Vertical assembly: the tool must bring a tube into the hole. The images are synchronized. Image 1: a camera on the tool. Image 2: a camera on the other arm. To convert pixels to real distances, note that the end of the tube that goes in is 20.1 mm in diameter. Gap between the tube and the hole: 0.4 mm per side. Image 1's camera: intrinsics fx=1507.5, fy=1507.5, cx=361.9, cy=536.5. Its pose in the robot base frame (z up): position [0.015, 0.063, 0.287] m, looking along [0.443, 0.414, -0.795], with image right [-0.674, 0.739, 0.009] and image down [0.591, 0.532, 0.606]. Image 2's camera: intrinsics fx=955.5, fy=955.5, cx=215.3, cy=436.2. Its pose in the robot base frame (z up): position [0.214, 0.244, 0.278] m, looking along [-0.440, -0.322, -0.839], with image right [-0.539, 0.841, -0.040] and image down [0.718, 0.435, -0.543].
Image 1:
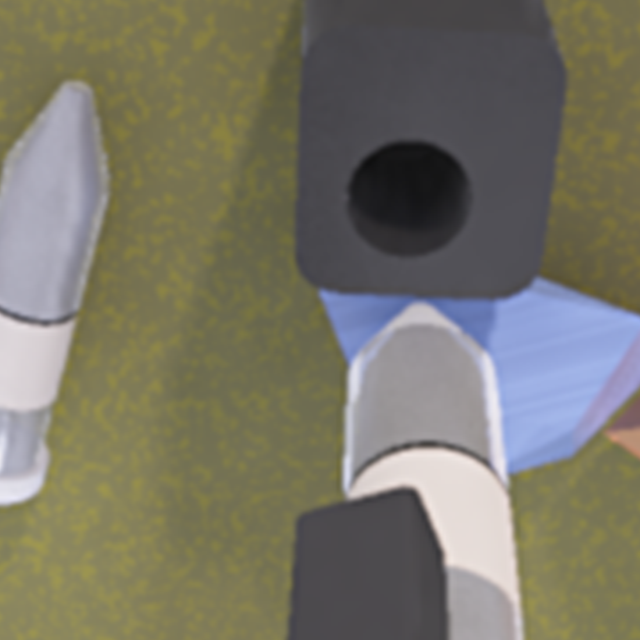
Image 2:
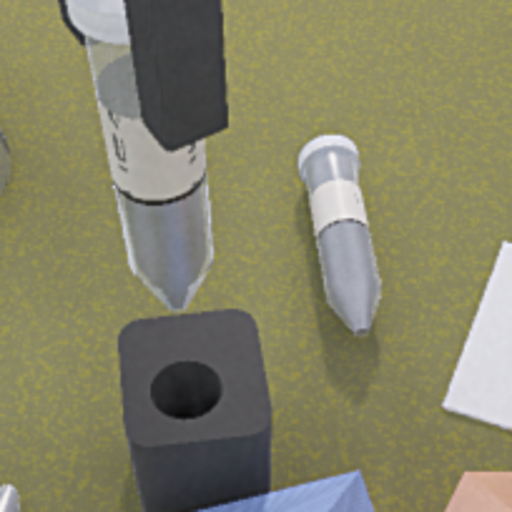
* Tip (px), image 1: [419, 318]
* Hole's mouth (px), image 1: [409, 200]
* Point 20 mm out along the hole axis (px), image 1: [413, 255]
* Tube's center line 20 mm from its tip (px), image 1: [422, 394]
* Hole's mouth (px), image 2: [186, 389]
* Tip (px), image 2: [178, 304]
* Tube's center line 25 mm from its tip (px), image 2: [168, 236]
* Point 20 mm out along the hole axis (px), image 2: [181, 346]
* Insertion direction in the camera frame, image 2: [0.04, 0.54, 0.84]
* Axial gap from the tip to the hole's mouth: 38.2 mm
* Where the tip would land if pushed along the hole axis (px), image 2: [187, 392]
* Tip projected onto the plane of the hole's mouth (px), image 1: [410, 205]
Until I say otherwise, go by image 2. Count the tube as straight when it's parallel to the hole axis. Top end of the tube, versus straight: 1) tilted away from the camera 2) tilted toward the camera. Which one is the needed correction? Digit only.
1
